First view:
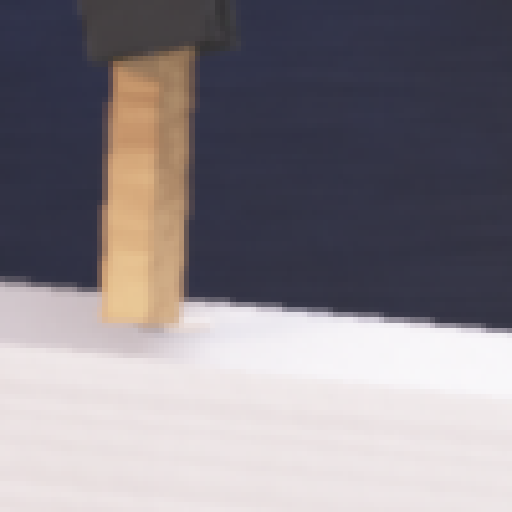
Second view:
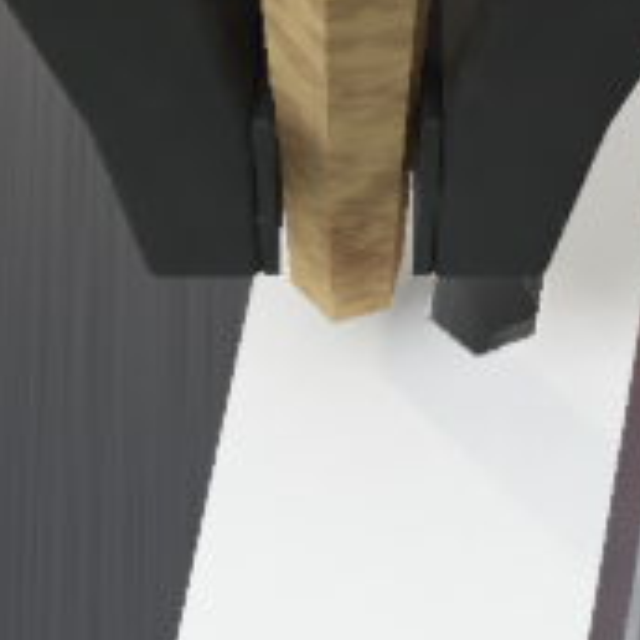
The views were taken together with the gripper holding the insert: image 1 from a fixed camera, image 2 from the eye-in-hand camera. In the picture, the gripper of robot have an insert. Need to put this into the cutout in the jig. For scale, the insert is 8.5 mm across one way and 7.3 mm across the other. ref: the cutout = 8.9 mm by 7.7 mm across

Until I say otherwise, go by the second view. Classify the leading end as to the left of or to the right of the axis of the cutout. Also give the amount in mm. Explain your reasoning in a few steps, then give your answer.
Leading end at (347, 267), cutout at (486, 295)
Gap along the axis ≈ 2.0 mm
Pushed straight in, it lands at (352, 273)
Its miss has a component of 134.2 px to the left
Scale that way ≈ 13.61 px/mm
Offset = 134.2 / 13.61 = 9.9 mm
Answer: left, 9.9 mm
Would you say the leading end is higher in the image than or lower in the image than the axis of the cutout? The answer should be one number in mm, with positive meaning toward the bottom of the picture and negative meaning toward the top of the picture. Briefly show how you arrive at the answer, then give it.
Leading end at (347, 267), cutout at (486, 295)
Gap along the axis ≈ 2.0 mm
Pushed straight in, it lands at (352, 273)
Its miss has a component of 26.9 px toward the top of the picture
Scale that way ≈ 13.51 px/mm
Offset = 26.9 / 13.51 = 2.0 mm
Answer: -2.0
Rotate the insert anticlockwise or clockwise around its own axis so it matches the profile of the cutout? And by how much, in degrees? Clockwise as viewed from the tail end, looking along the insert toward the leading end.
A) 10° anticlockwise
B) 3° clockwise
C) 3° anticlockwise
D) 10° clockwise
C
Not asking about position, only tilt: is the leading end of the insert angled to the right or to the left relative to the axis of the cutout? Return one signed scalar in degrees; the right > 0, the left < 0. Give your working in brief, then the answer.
Leading end at (347, 267)
50 mm back along its center line: (348, 37)
If it were straight, that would be at (162, 53)
The difference has a component of 181.7 px to the right
At about 19.18 px/mm, that's 181.7 / 19.18 = 9.5 mm
Its tail end leans asin(9.5 / 50) = 11° that way, so its leading end points to the left
Answer: -11
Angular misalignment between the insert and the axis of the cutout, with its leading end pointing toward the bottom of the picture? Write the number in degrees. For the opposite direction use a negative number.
1
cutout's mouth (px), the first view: (173, 323)
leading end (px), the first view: (140, 323)
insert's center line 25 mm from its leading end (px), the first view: (152, 70)
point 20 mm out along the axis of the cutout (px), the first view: (180, 128)
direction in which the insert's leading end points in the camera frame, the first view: [-0.05, 1.00, -0.04]
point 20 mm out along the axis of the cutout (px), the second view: (445, 230)
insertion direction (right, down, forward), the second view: [0.17, 0.29, 0.94]
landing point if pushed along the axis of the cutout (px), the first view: (139, 342)
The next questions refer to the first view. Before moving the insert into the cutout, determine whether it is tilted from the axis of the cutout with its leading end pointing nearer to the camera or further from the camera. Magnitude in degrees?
nearer, 11°
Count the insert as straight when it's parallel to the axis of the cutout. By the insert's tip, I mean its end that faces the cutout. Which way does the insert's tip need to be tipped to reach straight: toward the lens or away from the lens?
Away from the lens, by 11°.
